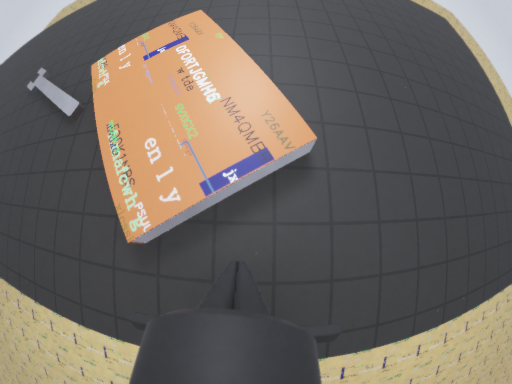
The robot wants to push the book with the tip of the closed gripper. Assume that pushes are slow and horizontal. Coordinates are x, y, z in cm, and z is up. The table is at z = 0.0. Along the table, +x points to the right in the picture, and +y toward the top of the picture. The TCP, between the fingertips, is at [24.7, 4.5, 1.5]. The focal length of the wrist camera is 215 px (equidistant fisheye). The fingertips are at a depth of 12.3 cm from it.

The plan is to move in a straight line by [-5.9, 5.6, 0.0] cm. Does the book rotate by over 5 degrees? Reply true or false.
true

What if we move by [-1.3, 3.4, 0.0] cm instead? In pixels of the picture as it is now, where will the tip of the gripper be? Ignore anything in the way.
[218, 208]
